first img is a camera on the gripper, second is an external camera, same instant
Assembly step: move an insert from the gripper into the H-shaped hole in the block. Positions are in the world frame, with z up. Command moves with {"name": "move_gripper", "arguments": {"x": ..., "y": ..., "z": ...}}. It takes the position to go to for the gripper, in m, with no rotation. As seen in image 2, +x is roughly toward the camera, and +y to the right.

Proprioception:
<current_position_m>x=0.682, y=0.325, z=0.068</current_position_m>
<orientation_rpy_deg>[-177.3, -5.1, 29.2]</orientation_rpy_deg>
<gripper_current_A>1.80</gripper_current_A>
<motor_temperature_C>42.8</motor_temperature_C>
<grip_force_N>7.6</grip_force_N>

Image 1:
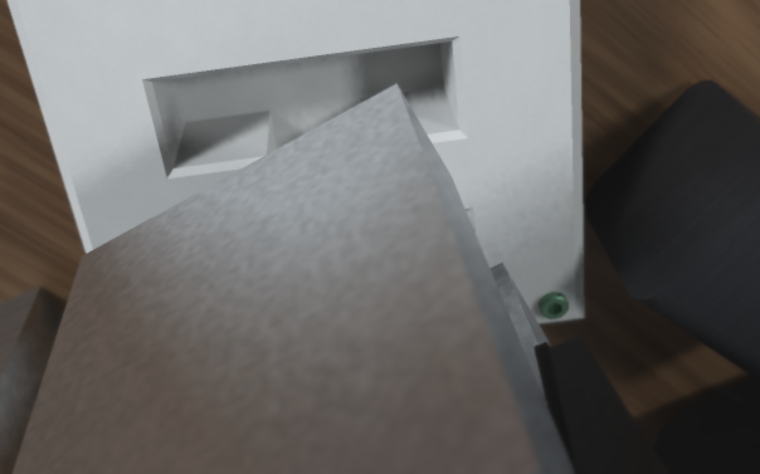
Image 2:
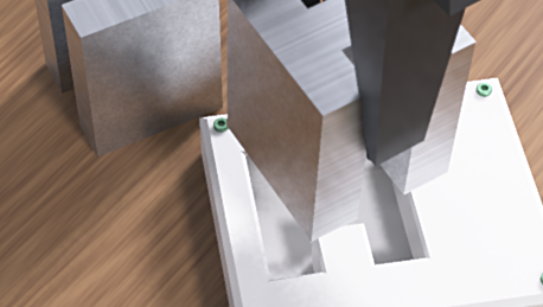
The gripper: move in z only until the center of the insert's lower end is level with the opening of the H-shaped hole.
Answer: {"name": "move_gripper", "arguments": {"x": 0.682, "y": 0.325, "z": 0.044}}

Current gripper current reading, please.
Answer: 1.80 A
